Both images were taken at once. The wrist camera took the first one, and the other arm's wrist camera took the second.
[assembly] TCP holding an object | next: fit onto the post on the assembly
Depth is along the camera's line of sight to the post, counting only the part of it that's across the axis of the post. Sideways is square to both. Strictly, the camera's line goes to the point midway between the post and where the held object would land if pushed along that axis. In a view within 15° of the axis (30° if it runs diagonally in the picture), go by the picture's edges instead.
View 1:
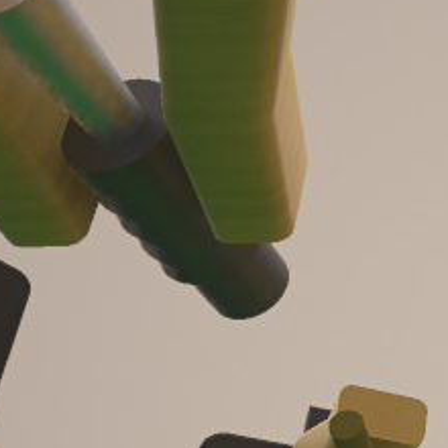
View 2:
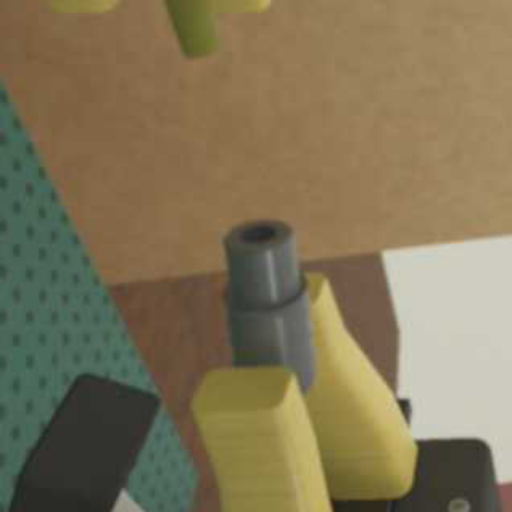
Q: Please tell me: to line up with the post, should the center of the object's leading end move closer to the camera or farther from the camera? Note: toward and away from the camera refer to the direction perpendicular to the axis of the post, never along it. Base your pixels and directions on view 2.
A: farther
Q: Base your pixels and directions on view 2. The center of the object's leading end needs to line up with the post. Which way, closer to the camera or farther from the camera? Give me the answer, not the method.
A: farther
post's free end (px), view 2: x=202, y=50
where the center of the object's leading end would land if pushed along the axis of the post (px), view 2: x=201, y=68
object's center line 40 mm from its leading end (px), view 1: x=48, y=39
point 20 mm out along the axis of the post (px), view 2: x=241, y=165
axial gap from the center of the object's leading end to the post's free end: 29.2 mm
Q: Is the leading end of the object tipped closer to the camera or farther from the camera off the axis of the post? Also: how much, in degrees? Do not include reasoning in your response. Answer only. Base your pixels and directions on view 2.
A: farther, 5.7°
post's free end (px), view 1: x=346, y=424
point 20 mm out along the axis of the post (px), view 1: x=314, y=342
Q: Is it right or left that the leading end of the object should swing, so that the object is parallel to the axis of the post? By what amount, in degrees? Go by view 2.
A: left, 9.6°
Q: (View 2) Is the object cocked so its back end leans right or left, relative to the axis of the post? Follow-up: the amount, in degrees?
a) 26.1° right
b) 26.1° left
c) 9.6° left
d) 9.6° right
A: c
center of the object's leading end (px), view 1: x=250, y=285
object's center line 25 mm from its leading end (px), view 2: x=275, y=362
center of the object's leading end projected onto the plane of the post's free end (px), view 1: x=307, y=413
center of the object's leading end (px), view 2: x=258, y=234
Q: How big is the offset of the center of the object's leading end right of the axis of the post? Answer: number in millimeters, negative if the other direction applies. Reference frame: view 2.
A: -0.9
